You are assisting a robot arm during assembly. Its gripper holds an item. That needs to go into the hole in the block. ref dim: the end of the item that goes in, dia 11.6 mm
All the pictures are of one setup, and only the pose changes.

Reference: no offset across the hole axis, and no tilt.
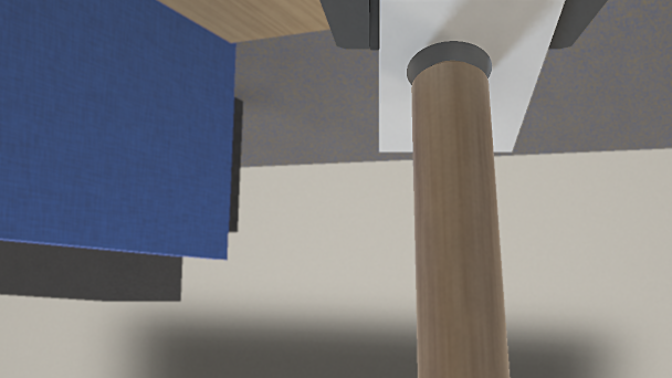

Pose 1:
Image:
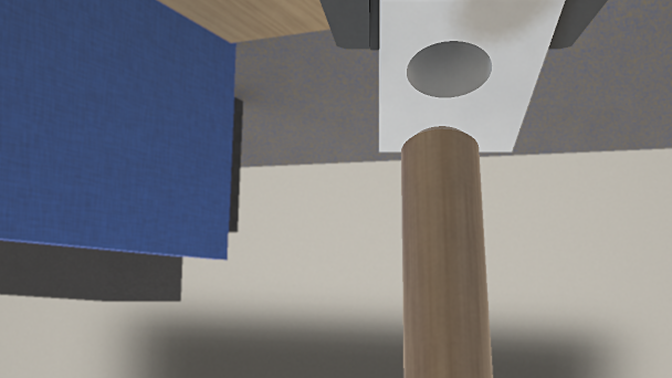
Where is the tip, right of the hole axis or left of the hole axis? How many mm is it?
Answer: Left, 2 mm
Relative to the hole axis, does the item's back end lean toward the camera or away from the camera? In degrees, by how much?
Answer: 0°

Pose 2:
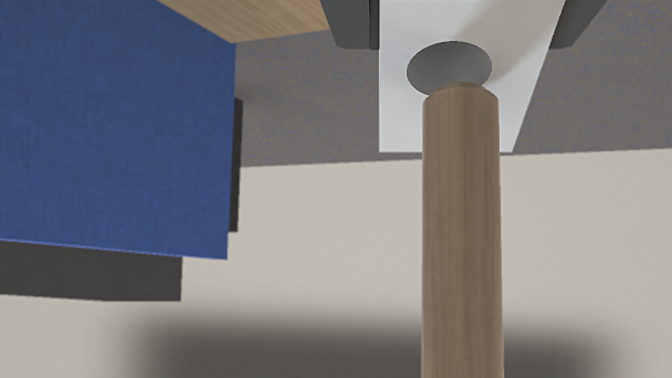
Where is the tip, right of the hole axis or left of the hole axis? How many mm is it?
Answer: Right, 2 mm
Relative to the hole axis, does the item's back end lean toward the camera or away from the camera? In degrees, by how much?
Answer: Away, 10°

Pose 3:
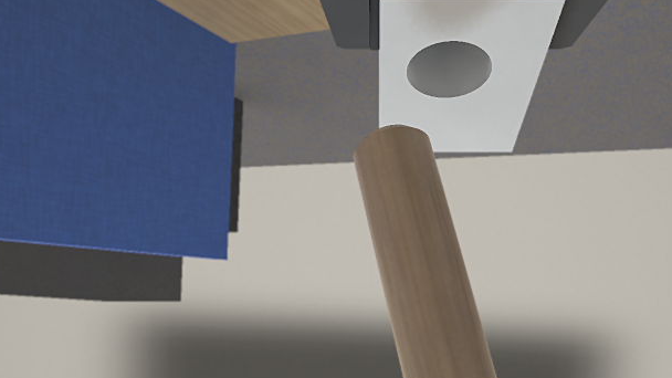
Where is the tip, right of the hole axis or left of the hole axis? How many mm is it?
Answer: Left, 9 mm

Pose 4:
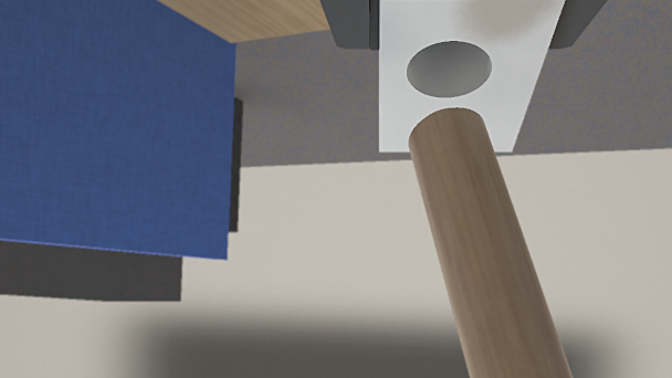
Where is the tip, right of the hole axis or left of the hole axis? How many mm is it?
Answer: Left, 1 mm
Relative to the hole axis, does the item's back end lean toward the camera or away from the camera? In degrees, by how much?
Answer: Toward, 7°

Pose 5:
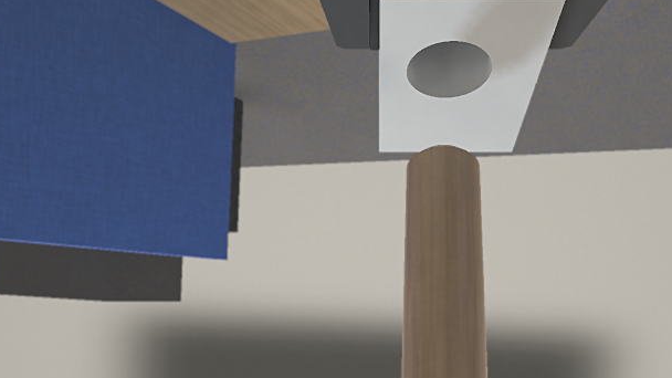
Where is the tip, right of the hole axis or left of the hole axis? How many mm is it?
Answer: Left, 2 mm
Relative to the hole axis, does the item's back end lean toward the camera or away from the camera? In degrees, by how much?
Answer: Toward, 6°

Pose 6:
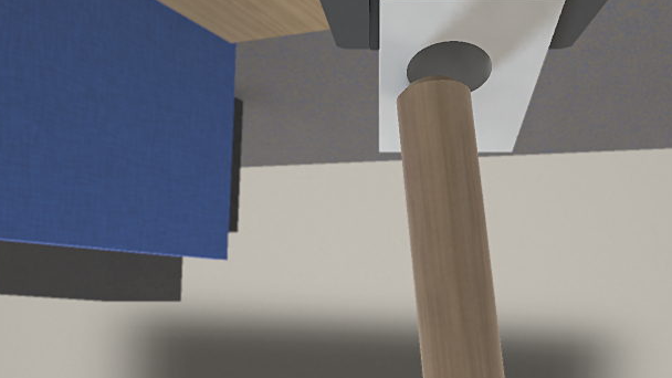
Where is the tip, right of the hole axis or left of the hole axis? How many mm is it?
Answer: Left, 3 mm
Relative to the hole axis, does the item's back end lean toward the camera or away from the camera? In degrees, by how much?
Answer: Away, 11°

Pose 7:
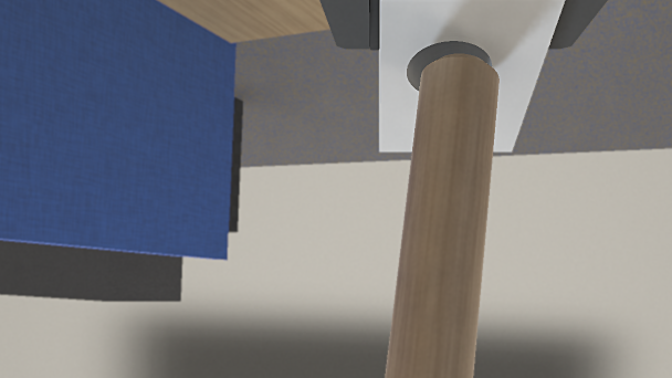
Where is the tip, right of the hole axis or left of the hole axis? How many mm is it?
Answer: Right, 2 mm
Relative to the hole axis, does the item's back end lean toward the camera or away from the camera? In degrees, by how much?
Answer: Away, 6°
